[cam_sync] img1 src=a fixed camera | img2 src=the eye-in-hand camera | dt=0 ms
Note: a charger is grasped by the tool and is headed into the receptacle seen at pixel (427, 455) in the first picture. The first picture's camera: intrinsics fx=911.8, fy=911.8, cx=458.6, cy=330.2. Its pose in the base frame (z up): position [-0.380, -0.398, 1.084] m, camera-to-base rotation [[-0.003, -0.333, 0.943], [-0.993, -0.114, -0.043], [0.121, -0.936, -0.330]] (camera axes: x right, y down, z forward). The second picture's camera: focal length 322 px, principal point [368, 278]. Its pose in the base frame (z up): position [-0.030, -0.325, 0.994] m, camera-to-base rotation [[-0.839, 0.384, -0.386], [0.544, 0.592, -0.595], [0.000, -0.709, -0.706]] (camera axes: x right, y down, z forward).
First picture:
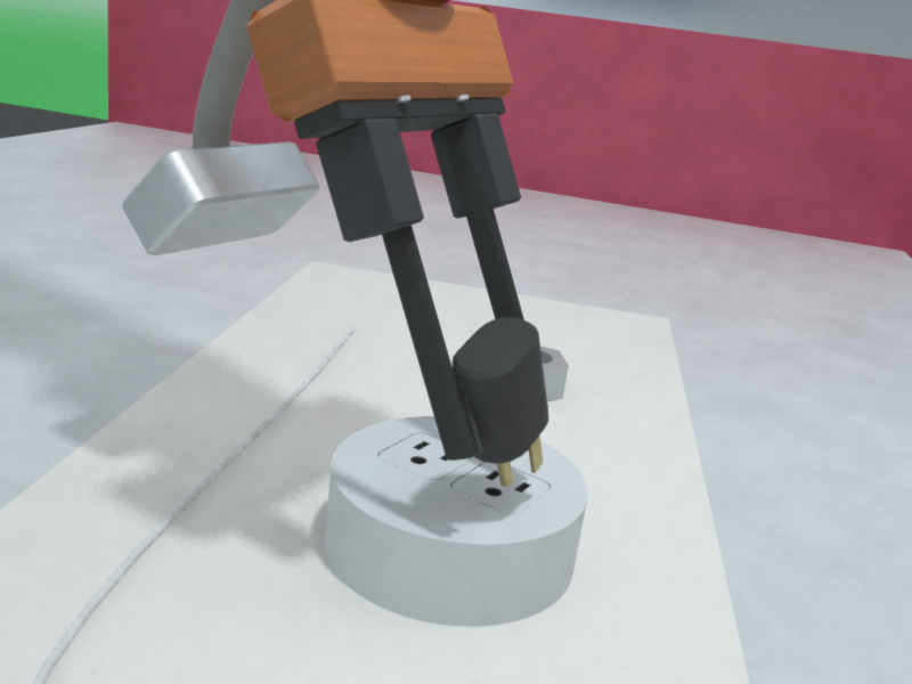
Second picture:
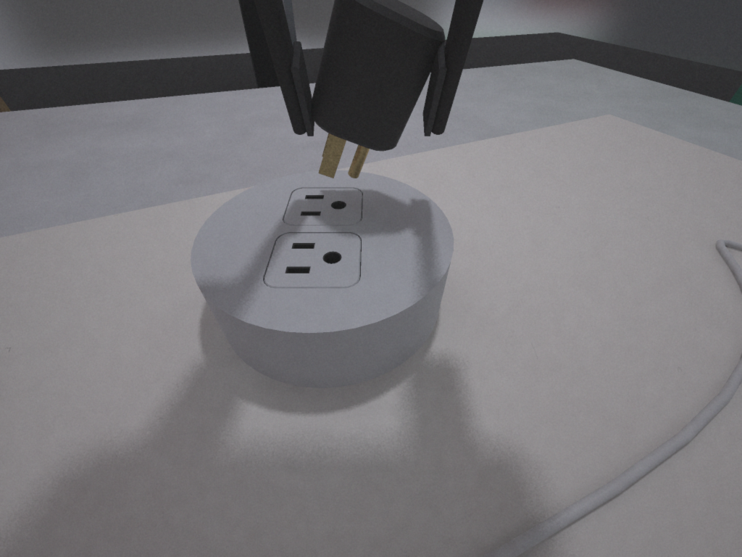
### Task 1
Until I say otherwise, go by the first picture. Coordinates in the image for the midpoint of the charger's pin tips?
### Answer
[515, 472]
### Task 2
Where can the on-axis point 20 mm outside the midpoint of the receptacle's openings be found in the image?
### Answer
[433, 408]
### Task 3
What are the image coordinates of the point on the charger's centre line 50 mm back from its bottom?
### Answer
[497, 360]
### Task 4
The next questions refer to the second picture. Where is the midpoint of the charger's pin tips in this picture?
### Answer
[339, 171]
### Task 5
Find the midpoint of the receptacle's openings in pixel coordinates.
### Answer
[315, 257]
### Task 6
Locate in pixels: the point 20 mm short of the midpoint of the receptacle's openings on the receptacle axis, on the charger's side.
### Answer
[307, 208]
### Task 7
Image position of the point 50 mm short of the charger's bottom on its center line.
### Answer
[387, 33]
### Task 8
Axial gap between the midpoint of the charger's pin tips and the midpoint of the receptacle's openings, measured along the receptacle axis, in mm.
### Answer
11.4 mm
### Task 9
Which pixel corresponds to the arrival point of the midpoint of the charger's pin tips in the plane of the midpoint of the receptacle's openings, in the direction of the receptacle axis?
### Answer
[341, 195]
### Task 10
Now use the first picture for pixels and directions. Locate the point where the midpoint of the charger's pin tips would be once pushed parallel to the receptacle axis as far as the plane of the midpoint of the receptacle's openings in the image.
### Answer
[510, 500]
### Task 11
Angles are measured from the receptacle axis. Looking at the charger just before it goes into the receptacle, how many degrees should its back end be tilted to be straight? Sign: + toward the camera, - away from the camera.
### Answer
-16.3°
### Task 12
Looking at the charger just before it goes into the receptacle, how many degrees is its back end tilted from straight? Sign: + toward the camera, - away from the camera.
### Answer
+16.3°
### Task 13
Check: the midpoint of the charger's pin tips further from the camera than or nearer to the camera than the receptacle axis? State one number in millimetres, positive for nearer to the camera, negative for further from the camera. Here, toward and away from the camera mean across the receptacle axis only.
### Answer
25.5
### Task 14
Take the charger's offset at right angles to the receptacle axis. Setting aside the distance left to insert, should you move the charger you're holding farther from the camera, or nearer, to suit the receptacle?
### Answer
Farther
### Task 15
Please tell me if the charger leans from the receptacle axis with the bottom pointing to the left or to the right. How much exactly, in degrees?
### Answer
Right, 14.1 degrees
